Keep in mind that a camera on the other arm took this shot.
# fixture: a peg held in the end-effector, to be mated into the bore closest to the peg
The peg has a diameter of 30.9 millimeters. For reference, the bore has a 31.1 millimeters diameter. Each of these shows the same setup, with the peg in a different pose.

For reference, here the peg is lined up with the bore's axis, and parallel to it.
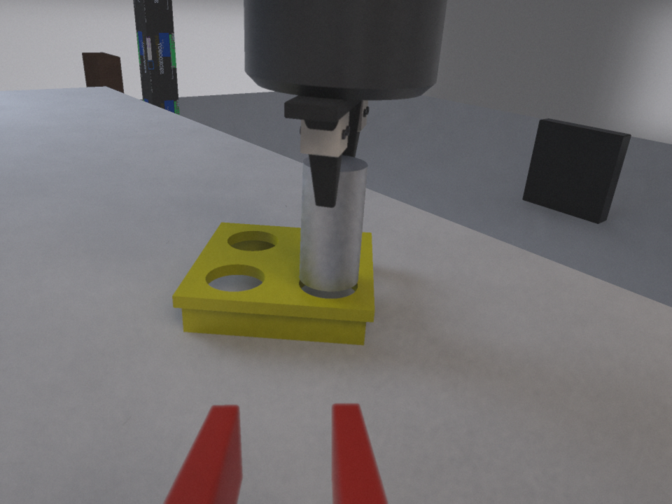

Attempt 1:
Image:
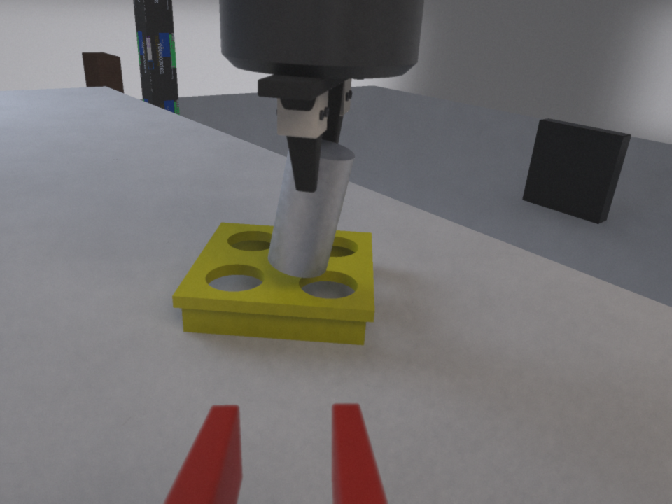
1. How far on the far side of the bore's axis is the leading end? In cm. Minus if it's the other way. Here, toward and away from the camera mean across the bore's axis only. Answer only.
-0.04
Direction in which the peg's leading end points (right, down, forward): [-0.22, 0.86, 0.45]

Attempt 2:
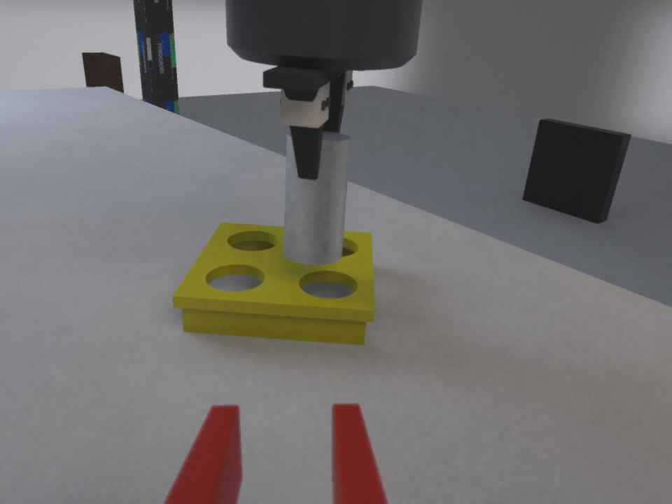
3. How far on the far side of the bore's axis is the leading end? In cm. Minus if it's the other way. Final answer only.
0.53
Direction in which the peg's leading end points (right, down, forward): [-0.06, 0.93, 0.36]
